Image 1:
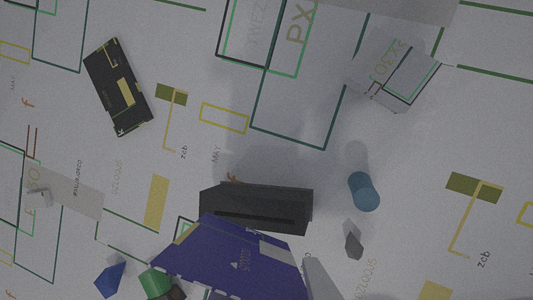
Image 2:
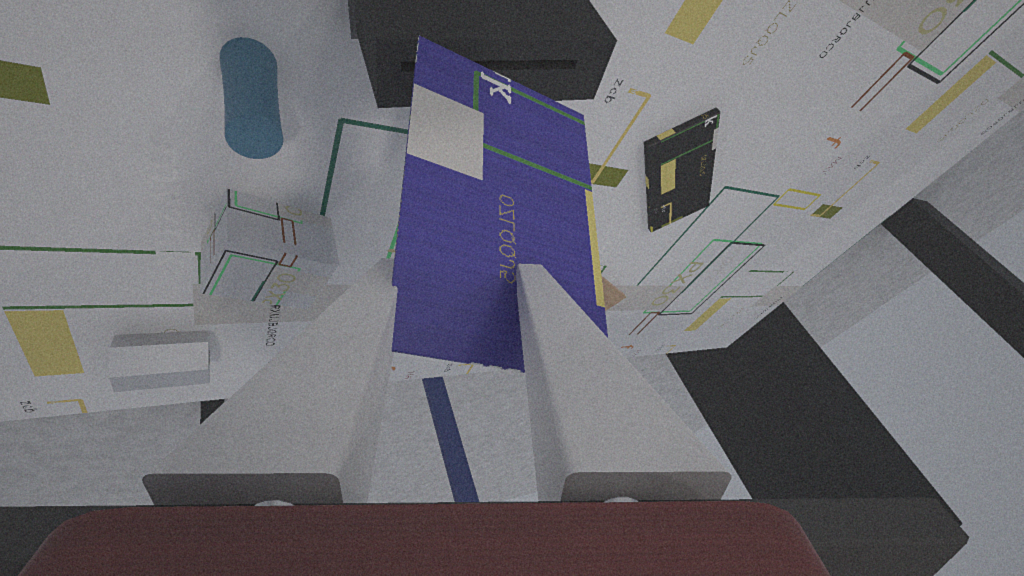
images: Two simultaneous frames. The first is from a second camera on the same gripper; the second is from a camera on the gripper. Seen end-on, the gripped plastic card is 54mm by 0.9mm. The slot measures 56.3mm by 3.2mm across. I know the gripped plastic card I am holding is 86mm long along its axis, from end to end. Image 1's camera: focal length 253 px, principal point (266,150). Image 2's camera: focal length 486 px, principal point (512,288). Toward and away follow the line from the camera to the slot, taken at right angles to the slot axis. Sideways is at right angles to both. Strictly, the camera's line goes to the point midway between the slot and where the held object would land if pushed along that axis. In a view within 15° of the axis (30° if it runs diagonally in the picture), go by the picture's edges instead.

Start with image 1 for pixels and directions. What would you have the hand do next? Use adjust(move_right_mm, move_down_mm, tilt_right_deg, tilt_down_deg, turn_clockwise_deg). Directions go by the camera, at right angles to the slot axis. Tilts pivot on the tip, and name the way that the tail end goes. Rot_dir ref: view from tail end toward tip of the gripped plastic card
adjust(0.2, -3.4, -17, 5, -18)
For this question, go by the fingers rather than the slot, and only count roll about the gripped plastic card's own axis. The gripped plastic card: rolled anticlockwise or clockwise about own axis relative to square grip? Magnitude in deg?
clockwise, 24.5°
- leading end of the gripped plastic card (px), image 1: (246,227)
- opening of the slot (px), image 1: (252,217)
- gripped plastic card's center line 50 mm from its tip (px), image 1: (242,255)
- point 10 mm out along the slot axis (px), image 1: (247,221)
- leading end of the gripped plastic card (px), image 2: (508,79)
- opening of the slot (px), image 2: (494,65)
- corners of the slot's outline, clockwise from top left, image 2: (400,61), (577,59), (574,68), (400,71)
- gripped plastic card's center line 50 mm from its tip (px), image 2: (510,225)
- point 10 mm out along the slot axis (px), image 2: (504,86)
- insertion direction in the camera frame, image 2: [-0.31, -0.83, 0.46]
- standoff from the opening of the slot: 11.5 mm
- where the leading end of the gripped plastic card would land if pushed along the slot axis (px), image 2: (496,55)
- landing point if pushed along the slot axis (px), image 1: (252,222)
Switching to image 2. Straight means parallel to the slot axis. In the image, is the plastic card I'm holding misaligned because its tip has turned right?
Yes
